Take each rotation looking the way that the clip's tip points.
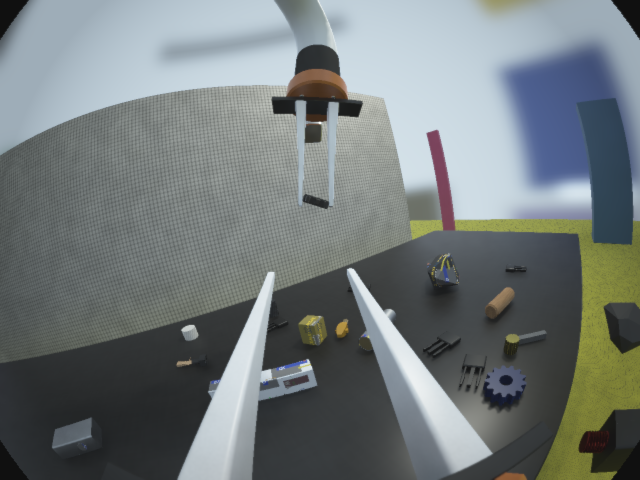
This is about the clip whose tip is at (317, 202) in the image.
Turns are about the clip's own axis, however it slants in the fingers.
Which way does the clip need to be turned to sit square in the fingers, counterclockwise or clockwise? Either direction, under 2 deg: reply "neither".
Clockwise
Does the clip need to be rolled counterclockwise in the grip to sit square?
No
